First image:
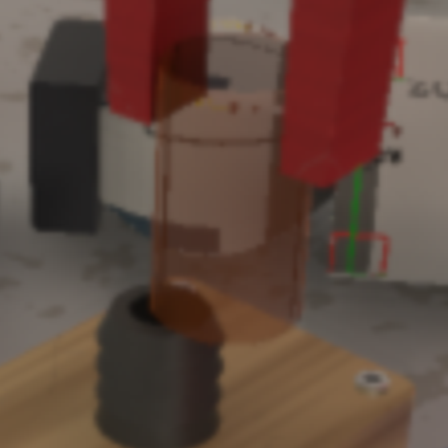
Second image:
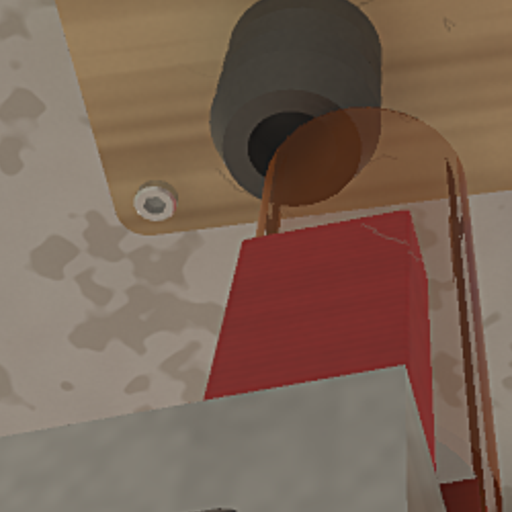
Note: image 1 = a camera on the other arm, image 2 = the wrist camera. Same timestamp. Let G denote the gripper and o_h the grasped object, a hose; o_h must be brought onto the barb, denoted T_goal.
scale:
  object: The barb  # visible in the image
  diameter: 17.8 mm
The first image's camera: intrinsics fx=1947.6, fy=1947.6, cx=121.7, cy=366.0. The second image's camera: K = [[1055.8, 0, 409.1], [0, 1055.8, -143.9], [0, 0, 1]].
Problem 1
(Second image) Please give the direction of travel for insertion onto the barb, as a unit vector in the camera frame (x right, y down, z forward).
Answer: [-0.02, -0.35, 0.94]
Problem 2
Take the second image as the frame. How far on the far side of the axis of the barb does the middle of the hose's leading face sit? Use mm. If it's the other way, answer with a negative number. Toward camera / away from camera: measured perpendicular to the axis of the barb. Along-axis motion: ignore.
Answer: 4.4
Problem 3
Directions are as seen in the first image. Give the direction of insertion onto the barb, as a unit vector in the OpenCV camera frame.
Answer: [-0.02, 0.85, 0.53]
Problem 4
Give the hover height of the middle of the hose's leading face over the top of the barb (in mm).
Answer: 0.1 mm
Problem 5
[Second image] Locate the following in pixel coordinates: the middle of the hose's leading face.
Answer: (365, 191)
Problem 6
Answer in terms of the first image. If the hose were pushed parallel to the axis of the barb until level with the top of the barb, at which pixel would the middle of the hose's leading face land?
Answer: (226, 307)
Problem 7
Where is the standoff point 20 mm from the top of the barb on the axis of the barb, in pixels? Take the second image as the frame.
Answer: (271, 297)
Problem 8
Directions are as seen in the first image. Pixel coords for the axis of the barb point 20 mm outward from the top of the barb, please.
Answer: (165, 175)
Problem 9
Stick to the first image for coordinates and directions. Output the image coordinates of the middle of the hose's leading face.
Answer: (226, 306)
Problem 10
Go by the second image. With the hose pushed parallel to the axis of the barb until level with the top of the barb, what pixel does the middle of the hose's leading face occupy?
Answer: (365, 190)
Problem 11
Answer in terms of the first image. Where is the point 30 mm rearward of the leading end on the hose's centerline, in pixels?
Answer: (237, 102)
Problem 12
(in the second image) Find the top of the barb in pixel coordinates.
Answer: (292, 149)
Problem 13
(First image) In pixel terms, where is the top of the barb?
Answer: (161, 308)
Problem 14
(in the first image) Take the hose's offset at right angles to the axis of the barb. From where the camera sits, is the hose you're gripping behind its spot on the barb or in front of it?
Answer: Behind
